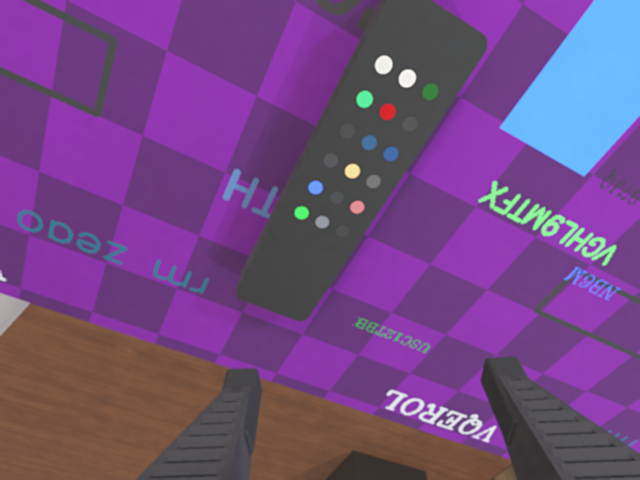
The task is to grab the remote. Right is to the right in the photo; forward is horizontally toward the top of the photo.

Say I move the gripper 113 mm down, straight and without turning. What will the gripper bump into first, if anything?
The remote
